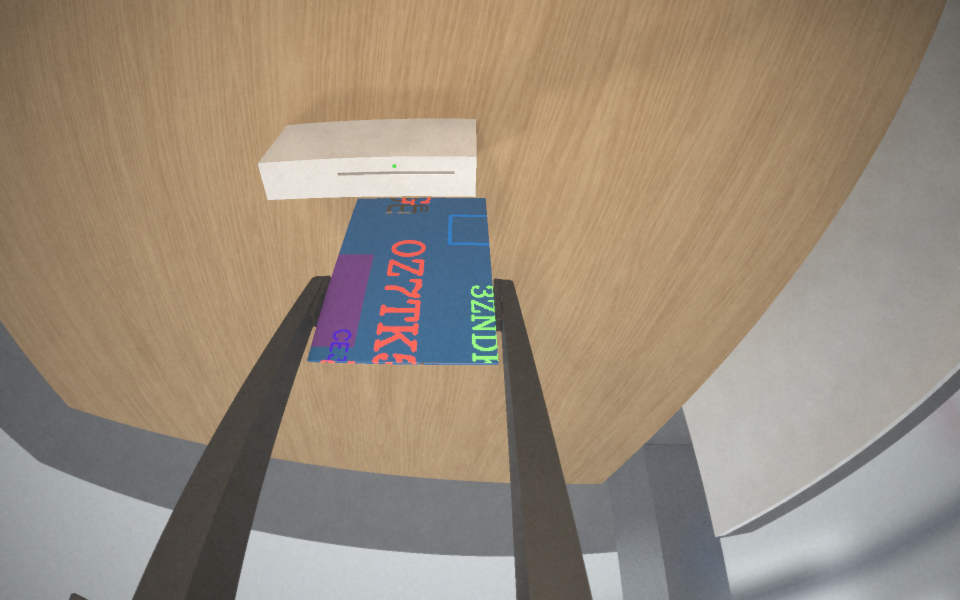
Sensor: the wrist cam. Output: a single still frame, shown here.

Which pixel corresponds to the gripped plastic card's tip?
(421, 198)
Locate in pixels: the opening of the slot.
(395, 173)
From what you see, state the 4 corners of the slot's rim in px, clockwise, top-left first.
(339, 173), (452, 171), (452, 174), (340, 175)
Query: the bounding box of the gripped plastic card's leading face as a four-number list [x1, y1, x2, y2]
[360, 197, 482, 200]
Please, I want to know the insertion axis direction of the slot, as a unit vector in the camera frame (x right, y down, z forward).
[-0.01, -0.72, 0.69]
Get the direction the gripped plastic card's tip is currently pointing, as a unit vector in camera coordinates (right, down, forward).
[-0.03, -0.70, 0.72]
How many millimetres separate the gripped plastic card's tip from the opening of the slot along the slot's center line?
21.7 mm
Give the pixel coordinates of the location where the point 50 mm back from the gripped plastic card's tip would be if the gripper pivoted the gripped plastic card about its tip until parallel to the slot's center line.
(408, 280)
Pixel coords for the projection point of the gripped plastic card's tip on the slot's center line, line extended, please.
(387, 198)
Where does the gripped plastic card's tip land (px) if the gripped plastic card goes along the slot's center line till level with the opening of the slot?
(425, 172)
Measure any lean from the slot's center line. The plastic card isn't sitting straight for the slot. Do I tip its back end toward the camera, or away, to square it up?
Away
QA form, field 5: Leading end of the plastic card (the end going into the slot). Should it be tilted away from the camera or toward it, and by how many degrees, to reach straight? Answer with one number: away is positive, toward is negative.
-2°
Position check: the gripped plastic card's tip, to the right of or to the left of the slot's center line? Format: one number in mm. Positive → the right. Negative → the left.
+13.6
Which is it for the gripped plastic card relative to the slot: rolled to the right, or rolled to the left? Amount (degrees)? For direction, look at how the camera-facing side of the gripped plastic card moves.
0°
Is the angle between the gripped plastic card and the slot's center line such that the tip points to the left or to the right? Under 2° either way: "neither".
neither
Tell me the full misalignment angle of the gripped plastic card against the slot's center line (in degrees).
2°
